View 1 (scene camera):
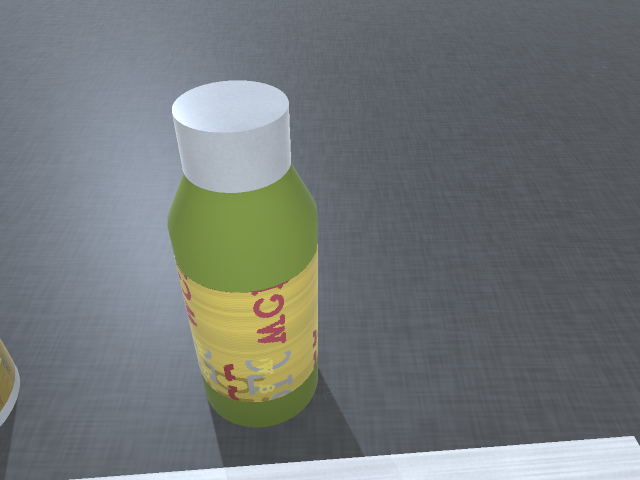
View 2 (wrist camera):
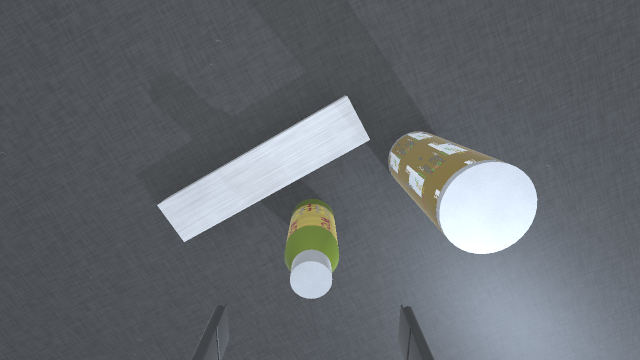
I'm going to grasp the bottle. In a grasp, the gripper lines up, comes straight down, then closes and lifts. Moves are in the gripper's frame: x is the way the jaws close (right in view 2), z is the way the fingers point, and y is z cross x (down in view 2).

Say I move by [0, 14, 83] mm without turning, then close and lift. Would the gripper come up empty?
No

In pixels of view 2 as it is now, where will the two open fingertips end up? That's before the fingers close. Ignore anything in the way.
[259, 259] and [370, 260]

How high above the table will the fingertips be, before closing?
89 mm
